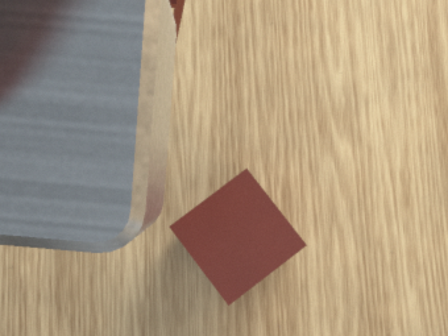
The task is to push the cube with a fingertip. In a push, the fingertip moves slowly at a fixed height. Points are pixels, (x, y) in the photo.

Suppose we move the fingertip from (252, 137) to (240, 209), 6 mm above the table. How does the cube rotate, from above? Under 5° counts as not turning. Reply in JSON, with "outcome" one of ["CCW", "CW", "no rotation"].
{"outcome": "no rotation"}
